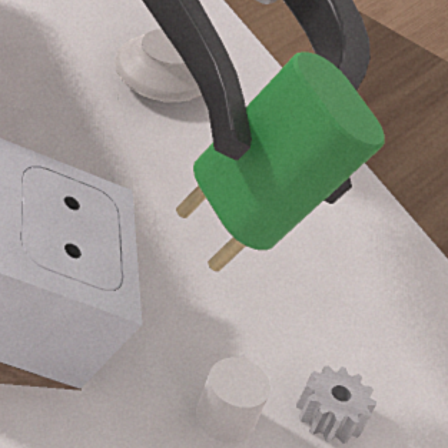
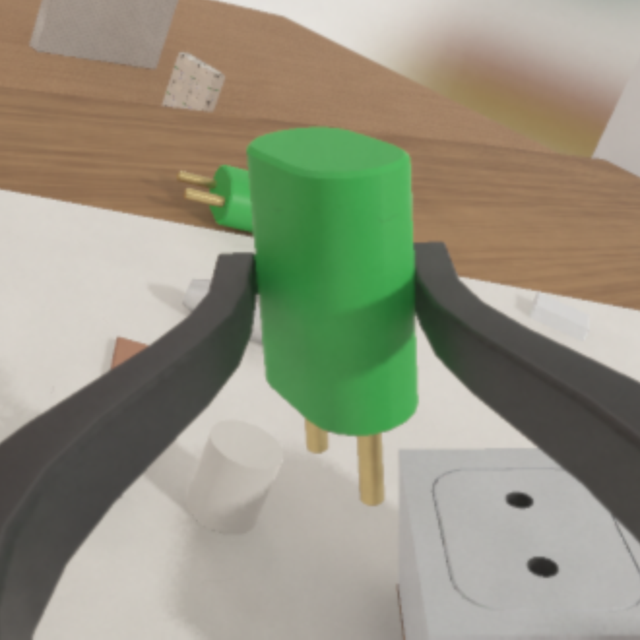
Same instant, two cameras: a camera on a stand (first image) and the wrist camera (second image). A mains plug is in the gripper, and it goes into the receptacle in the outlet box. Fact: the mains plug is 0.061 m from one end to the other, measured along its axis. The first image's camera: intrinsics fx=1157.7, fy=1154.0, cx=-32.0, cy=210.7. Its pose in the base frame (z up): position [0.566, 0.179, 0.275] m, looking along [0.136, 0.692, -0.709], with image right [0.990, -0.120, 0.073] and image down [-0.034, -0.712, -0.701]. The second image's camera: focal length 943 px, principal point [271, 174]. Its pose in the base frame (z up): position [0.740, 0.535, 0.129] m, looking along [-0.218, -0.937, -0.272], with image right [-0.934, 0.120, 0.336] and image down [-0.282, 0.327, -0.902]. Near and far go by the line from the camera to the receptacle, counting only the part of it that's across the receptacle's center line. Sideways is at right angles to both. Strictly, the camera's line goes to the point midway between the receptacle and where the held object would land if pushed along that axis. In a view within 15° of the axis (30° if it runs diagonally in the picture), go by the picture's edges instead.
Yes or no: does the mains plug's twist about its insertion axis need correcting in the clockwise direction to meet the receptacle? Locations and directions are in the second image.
Yes
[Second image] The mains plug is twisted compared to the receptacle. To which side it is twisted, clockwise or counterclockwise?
Counterclockwise
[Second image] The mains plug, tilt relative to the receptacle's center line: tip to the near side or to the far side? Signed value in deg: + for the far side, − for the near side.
0
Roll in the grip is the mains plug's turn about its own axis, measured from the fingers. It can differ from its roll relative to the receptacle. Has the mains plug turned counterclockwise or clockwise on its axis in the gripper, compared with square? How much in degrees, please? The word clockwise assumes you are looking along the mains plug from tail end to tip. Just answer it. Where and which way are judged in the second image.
29° counterclockwise
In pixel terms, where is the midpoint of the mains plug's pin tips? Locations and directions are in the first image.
[196, 239]
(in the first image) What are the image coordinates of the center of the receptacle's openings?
[72, 226]
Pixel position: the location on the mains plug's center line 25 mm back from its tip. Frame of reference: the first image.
[251, 185]
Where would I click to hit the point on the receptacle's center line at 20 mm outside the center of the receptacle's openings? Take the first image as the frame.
[108, 182]
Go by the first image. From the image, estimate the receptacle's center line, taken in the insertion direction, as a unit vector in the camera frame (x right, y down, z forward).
[-0.44, 0.62, 0.65]
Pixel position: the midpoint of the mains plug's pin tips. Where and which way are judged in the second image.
[343, 473]
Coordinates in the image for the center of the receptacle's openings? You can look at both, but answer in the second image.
[530, 531]
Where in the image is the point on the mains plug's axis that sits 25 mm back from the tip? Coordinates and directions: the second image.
[336, 347]
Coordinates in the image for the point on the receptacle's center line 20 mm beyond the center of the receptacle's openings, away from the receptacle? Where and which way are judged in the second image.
[534, 434]
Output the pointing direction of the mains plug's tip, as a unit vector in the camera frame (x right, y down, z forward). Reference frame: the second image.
[0.07, 0.96, 0.27]
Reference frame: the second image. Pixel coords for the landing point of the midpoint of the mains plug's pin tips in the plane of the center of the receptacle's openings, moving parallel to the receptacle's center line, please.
[344, 532]
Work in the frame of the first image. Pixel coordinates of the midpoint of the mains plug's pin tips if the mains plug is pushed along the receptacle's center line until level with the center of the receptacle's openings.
[173, 265]
